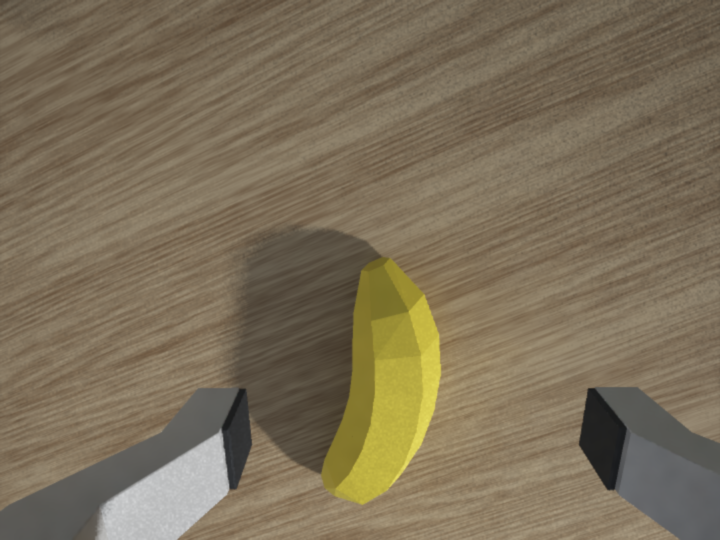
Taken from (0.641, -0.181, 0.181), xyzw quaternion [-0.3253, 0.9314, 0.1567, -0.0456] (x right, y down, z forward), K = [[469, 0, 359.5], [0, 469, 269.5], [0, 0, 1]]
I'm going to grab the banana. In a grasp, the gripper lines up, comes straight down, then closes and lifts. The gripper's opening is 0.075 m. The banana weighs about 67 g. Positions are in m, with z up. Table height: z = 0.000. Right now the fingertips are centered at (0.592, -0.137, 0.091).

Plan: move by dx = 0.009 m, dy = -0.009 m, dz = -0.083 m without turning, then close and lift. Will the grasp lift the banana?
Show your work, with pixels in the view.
Open fingertips: (296, 256) and (490, 254)
Their height above the table: 0.008 m
Way in: clear.
The fingers overlap it by 0.007 m from their tips.
They meet a corner or a slope.
That's too steep for friction to hold.
Answer: No

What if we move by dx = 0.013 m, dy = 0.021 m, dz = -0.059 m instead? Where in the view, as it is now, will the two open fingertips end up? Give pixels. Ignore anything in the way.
(226, 332) and (439, 331)
